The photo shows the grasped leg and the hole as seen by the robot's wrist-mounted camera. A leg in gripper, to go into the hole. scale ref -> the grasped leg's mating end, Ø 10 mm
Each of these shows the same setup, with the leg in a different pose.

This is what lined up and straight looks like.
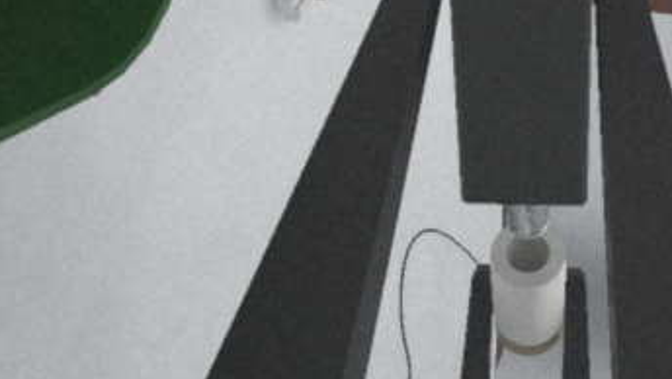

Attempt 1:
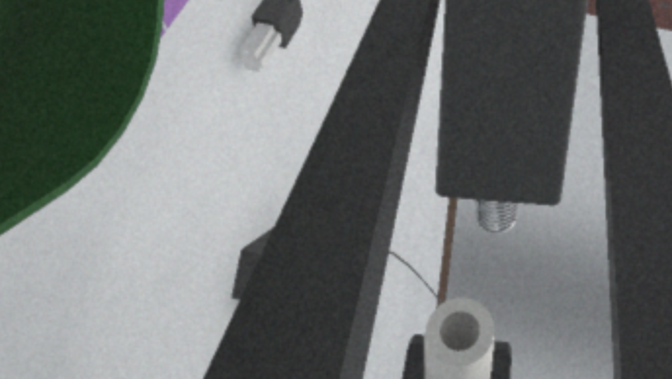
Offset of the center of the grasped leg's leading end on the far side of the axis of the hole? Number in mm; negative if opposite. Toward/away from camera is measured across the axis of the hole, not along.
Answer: 1.1
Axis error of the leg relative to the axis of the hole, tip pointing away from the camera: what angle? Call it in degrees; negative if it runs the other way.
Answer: 0

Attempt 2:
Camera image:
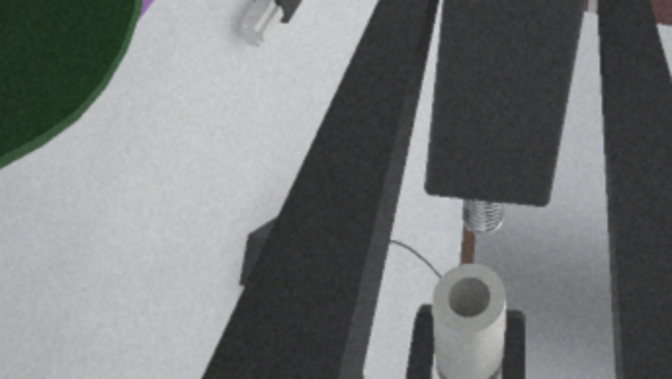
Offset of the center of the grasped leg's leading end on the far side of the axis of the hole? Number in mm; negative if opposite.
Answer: 2.4
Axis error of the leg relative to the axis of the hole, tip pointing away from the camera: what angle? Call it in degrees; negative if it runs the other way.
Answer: 1

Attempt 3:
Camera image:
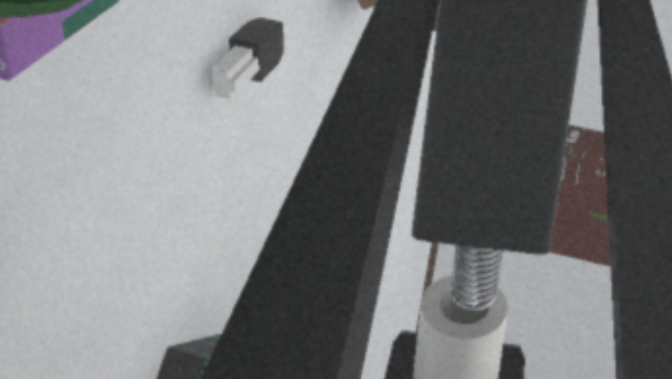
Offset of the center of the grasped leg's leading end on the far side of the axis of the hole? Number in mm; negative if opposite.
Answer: -1.0
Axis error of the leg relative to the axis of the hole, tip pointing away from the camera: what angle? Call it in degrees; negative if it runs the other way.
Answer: 3

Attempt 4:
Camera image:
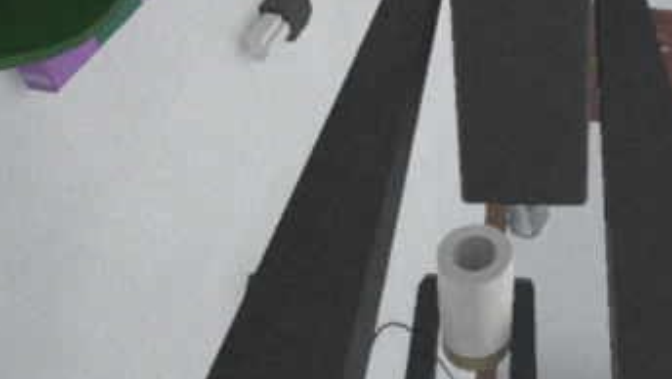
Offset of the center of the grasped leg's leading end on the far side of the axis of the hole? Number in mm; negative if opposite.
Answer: -1.6
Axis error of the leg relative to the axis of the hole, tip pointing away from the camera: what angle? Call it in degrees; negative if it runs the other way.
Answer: 9

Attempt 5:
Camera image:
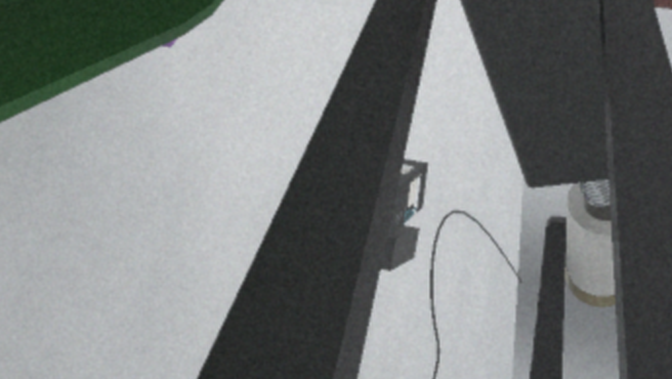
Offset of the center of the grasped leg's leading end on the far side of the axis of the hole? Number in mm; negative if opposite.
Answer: 1.1
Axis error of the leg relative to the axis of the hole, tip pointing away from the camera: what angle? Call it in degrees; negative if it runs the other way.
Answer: 7

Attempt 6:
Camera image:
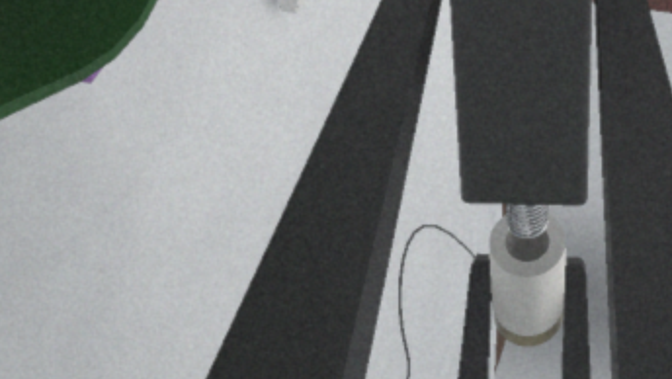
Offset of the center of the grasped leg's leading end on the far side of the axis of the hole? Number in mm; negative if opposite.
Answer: 0.3
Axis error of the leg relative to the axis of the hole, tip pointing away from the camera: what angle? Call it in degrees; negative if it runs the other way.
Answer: 0

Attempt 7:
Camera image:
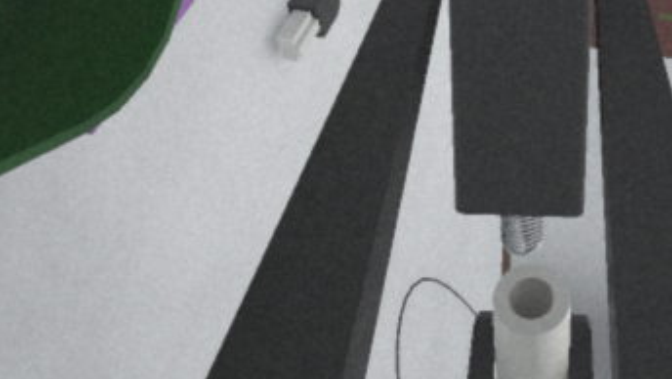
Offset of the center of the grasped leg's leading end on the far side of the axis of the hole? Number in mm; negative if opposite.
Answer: 3.7
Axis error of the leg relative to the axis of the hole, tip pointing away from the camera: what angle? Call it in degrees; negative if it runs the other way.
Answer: 0
